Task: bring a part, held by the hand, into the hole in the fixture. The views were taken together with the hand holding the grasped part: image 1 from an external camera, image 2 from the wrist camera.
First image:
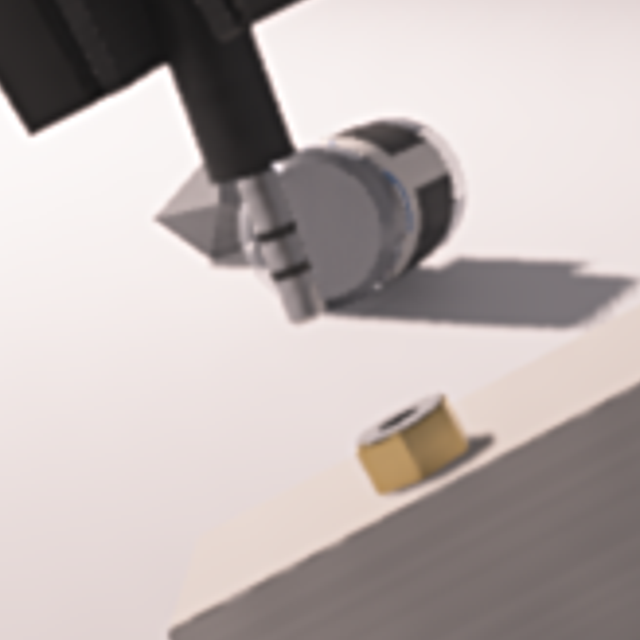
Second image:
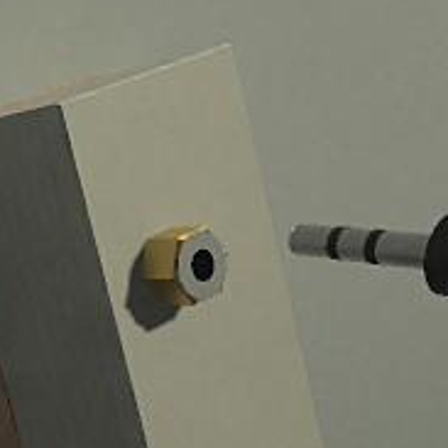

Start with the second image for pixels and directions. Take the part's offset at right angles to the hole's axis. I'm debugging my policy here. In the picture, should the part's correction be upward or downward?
Downward
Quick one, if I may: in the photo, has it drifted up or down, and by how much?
Up, 3 mm
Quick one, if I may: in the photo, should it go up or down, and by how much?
Down, 3 mm
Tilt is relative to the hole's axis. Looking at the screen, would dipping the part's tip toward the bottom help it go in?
Yes
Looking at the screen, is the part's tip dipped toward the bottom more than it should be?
No
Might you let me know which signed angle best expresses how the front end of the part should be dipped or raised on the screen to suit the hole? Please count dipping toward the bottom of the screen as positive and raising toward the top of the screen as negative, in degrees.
+8°
